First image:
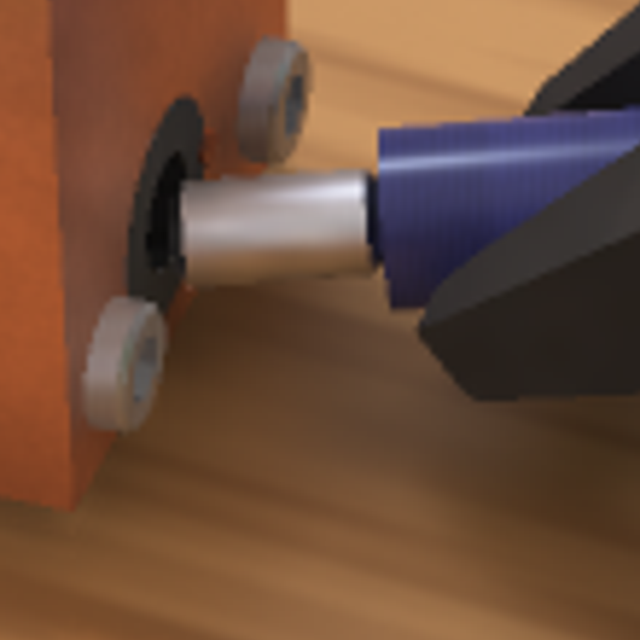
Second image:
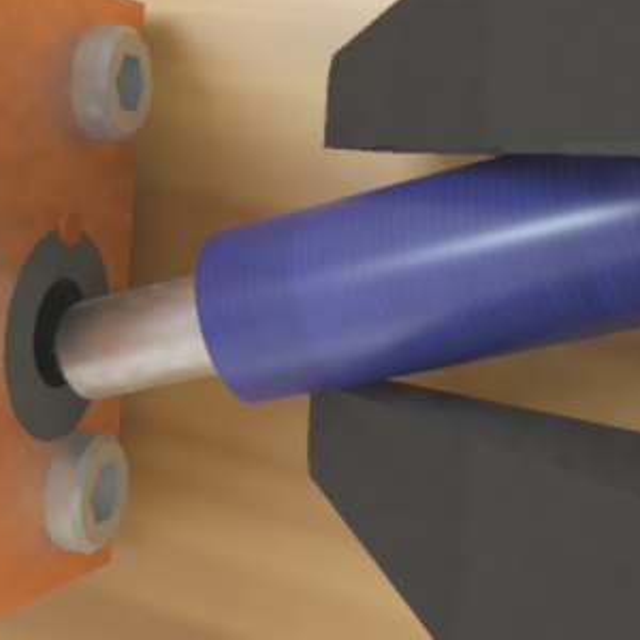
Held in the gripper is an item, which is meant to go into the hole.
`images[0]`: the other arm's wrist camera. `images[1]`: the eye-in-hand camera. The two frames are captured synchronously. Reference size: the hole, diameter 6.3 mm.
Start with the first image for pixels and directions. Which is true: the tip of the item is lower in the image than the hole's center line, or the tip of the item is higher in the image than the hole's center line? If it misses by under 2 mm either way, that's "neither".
neither
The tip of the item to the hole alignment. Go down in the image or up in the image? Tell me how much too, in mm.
Up, 1.1 mm
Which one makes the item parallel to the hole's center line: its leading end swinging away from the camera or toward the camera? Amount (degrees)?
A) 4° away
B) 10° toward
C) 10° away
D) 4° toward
C
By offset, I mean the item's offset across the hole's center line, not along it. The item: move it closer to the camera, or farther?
Farther
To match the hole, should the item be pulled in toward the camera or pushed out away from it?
Pushed out
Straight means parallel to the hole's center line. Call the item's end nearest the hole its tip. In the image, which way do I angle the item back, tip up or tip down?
Tip up
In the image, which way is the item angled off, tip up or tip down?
Tip down
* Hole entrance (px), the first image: [166, 212]
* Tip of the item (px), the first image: [172, 236]
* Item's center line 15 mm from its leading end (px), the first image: [463, 214]
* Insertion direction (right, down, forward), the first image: [-0.94, -0.19, 0.28]
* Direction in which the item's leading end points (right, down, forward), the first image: [-0.99, 0.07, 0.12]
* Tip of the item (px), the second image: [74, 353]
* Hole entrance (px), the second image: [60, 332]
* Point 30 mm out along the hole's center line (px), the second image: [605, 393]
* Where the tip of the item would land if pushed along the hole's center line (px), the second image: [63, 352]
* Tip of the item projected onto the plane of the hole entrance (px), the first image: [158, 233]
